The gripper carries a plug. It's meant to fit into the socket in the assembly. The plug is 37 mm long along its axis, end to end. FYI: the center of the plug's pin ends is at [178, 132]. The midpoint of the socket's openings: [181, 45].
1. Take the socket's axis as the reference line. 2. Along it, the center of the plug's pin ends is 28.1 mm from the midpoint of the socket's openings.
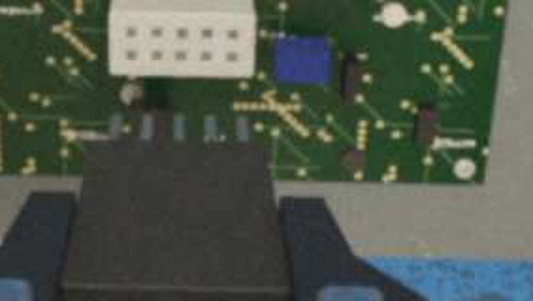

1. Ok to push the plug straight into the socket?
Yes. It's lined up and straight, so push it straight in.
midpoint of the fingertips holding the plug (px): [176, 257]
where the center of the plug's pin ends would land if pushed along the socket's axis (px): [180, 46]
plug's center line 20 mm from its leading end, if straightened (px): [176, 221]
